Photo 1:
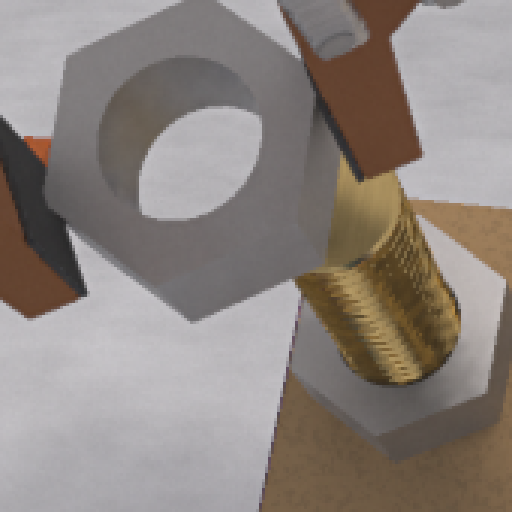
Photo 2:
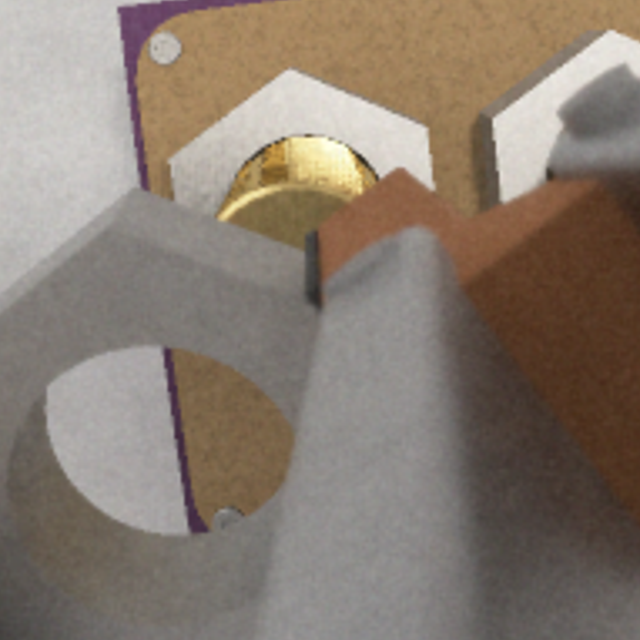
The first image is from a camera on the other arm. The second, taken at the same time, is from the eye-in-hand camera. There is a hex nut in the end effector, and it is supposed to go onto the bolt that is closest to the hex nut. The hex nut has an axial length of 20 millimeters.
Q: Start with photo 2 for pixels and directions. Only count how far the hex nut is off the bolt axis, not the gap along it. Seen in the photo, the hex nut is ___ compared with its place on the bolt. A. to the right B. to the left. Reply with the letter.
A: B

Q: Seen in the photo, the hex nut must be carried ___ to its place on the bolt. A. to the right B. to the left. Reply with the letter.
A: A

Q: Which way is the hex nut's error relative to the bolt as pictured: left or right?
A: Left

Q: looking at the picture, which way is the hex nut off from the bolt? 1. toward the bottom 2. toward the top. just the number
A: 1

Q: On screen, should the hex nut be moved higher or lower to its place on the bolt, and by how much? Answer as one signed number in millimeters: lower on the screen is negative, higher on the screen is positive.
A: +8 mm

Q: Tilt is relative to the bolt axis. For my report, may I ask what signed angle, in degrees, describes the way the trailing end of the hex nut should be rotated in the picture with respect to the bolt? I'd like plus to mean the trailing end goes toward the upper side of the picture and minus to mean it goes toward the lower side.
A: +3°
